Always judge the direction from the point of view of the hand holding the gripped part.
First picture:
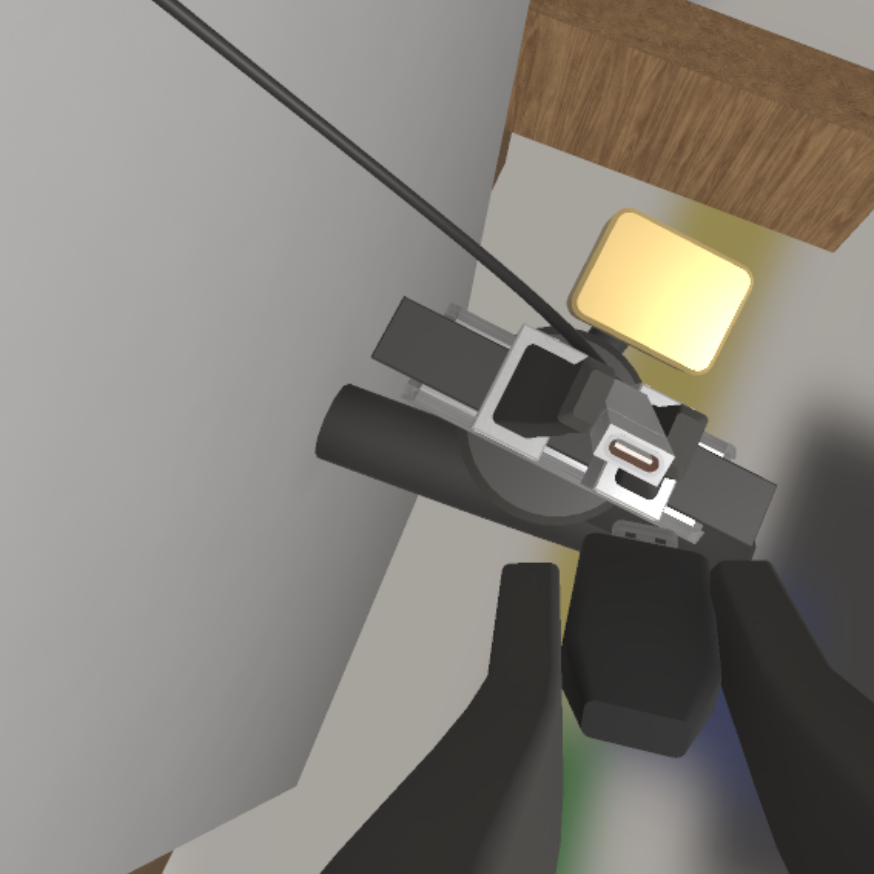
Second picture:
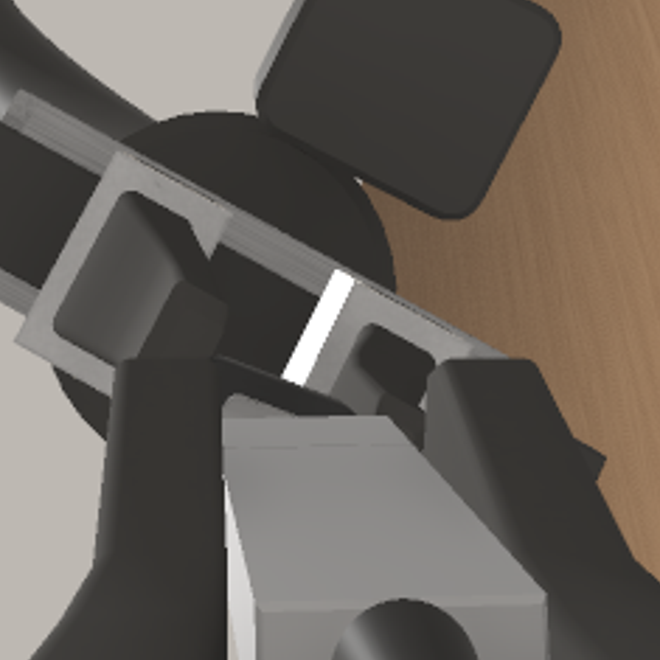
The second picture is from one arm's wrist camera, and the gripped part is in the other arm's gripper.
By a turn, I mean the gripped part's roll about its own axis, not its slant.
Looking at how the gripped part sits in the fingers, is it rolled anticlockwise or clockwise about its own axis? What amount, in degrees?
Clockwise, 8 deg
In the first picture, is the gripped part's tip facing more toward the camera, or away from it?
Away
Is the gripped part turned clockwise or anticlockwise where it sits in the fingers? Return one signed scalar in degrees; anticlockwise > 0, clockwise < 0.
-8
